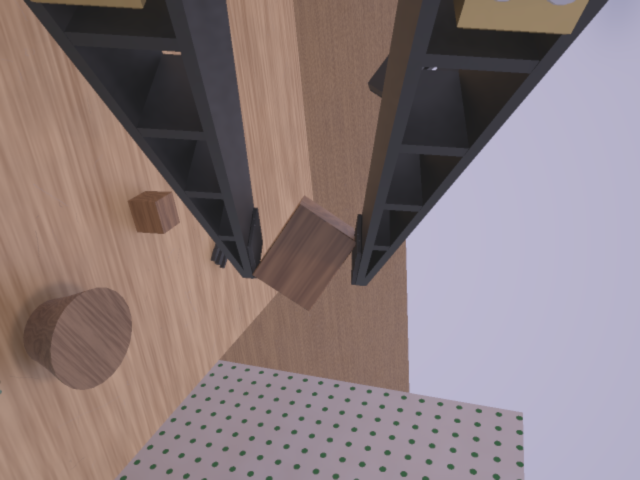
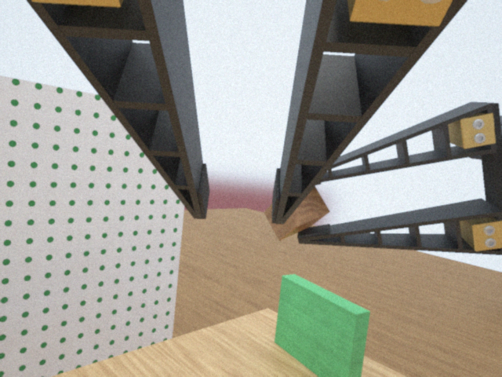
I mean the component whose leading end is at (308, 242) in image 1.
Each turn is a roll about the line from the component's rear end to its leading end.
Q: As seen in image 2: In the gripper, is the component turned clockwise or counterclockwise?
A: Counterclockwise
